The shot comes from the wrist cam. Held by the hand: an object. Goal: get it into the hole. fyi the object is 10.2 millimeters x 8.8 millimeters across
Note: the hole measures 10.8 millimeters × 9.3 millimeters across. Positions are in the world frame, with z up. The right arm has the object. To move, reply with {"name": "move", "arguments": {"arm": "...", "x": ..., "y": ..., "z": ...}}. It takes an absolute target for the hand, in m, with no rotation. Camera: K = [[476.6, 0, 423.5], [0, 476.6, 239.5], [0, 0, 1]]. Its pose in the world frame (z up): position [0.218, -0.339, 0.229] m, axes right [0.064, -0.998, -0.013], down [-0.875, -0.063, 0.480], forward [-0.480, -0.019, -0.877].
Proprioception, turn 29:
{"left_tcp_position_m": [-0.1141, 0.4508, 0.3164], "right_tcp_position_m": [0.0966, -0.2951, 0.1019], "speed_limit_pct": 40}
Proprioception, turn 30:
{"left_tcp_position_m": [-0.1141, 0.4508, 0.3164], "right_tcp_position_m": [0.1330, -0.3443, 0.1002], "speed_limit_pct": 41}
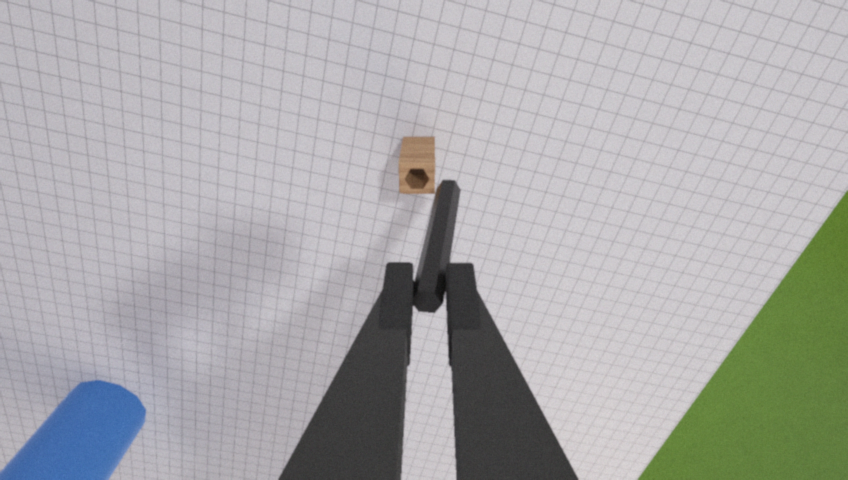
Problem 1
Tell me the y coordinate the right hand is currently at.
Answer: -0.3443 m

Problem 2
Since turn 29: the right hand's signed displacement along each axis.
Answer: [0.0364, -0.0492, -0.0017]

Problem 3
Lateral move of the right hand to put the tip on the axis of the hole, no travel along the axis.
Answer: {"name": "move", "arguments": {"arm": "right", "x": 0.1347, "y": -0.3307, "z": 0.1002}}
